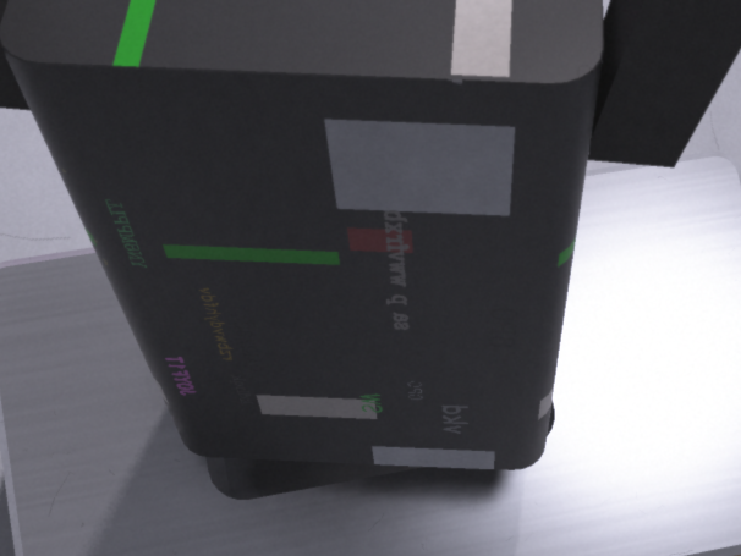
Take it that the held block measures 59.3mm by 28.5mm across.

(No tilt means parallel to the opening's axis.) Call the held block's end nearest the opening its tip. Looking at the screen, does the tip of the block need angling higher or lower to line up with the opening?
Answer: Higher
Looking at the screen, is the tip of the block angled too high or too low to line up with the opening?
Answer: Too low
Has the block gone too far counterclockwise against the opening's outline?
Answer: No
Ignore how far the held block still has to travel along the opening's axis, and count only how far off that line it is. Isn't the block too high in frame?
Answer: No
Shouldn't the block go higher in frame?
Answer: Yes
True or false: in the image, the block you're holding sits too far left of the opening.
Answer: True
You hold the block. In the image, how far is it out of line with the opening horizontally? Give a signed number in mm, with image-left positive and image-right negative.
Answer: +1.2 mm
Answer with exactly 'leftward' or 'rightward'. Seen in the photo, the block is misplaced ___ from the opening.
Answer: leftward
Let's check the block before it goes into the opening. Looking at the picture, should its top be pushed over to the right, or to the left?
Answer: Right
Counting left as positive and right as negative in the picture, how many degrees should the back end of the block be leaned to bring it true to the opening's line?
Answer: -4.5°
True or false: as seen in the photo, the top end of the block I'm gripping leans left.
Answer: True
